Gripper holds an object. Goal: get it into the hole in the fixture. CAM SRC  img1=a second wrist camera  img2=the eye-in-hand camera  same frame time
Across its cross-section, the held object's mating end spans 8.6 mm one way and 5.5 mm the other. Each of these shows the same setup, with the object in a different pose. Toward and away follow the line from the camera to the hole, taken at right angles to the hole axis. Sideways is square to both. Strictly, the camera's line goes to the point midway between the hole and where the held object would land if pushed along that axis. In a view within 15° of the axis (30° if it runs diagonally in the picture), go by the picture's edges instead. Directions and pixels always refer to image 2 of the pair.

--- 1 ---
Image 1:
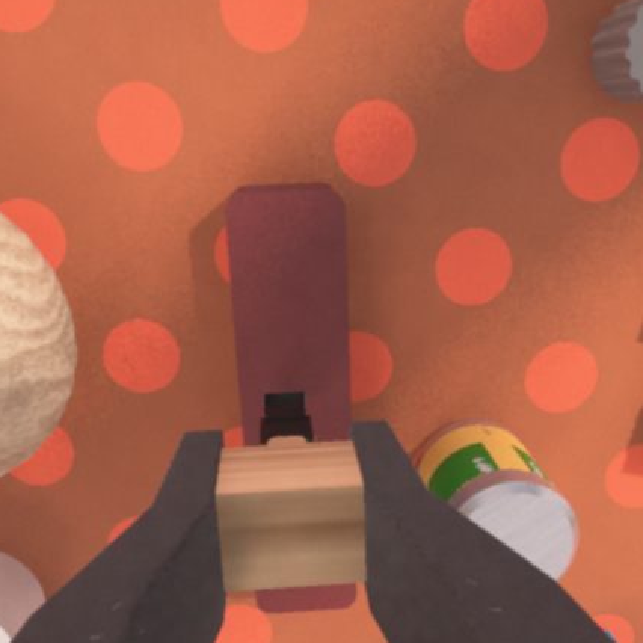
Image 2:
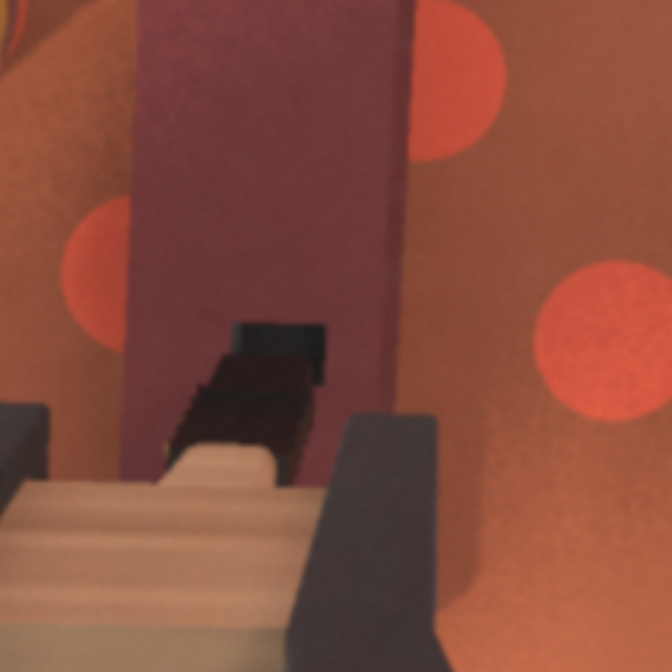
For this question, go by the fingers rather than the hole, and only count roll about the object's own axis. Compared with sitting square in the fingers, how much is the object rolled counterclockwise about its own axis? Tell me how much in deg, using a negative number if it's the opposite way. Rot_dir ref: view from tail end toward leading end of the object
0
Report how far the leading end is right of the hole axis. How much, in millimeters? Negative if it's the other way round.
0
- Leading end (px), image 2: (266, 381)
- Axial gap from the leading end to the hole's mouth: 7 mm

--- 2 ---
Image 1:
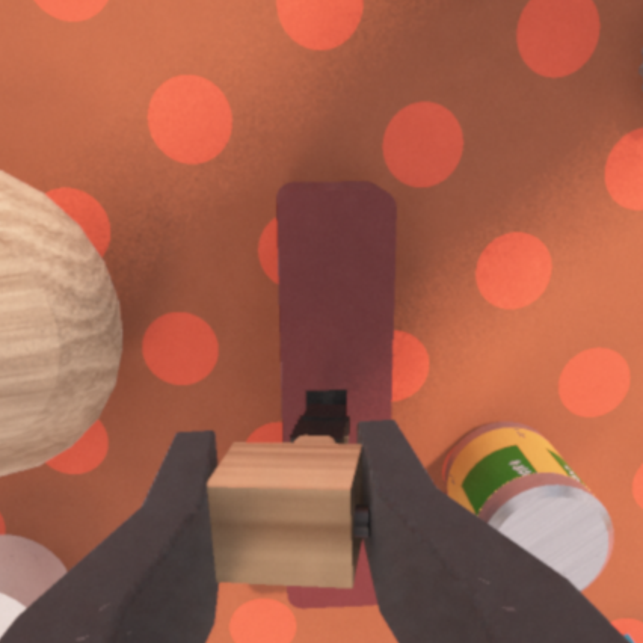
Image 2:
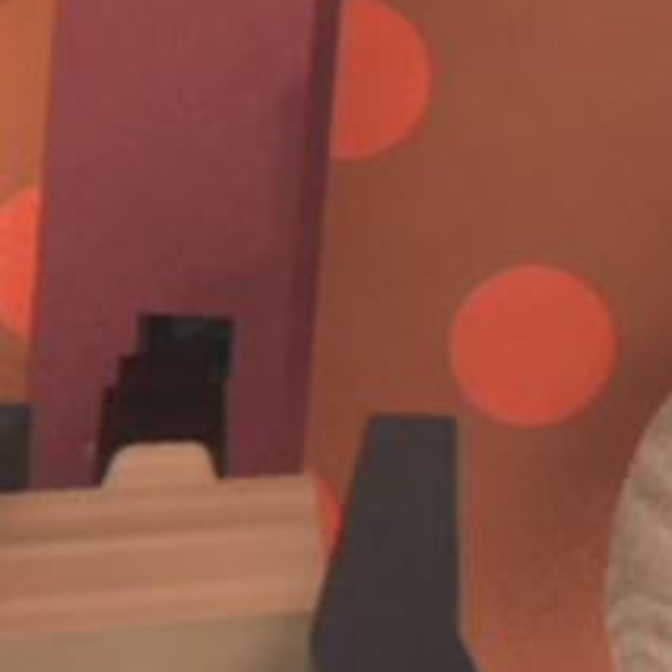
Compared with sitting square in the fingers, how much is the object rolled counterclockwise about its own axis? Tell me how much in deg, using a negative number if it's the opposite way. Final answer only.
0
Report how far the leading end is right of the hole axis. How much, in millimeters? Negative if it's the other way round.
0
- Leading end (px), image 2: (165, 378)
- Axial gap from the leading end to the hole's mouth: 8 mm

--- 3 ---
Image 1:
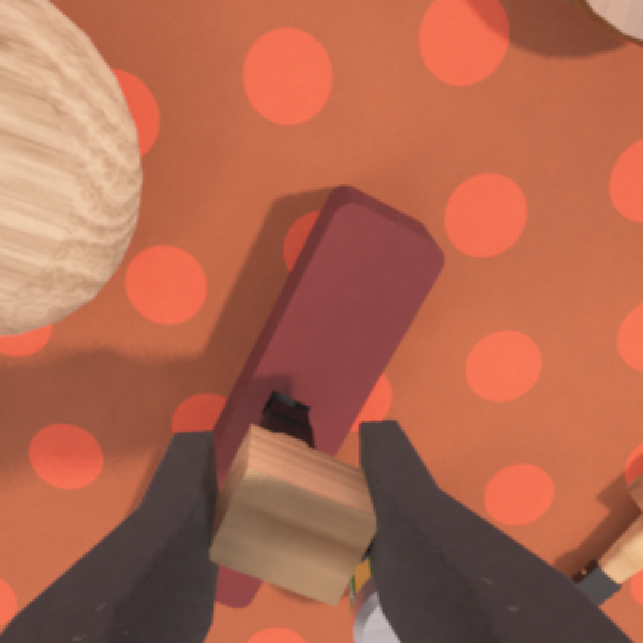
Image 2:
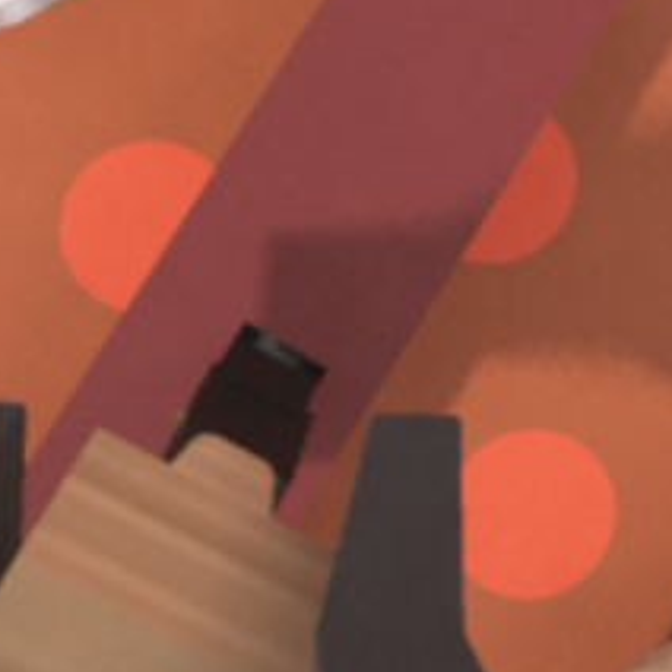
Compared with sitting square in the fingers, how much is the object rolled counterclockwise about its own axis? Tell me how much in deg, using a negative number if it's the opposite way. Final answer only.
-27
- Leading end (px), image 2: (265, 381)
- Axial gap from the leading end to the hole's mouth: 3 mm
